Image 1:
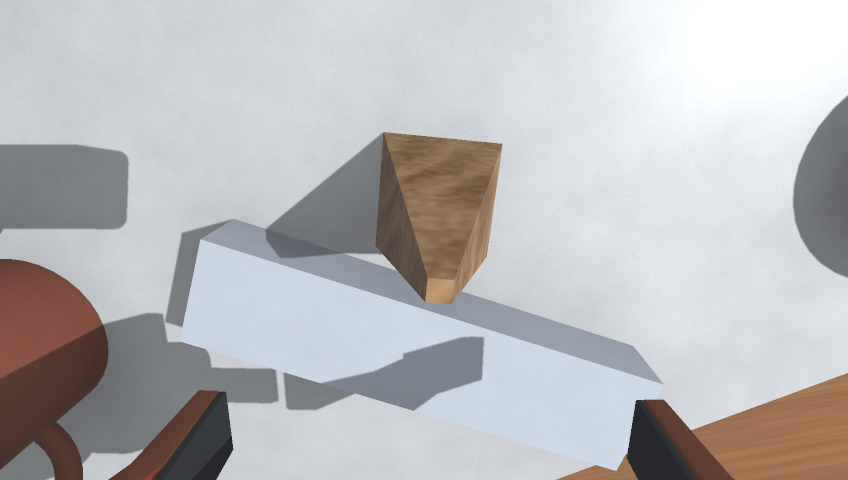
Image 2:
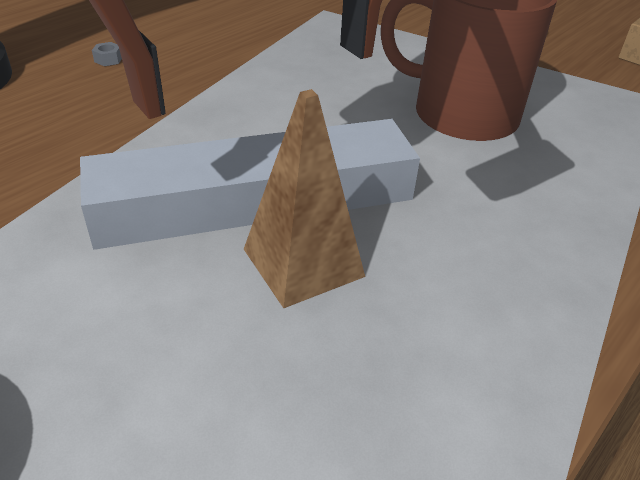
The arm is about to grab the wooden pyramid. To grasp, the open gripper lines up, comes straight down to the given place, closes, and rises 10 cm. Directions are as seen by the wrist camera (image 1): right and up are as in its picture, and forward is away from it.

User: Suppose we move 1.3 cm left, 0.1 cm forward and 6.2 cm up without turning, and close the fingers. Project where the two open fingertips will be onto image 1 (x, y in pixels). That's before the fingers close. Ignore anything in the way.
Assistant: (184, 187) and (581, 192)

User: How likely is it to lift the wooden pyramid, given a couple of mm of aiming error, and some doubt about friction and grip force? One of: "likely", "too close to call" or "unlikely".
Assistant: too close to call
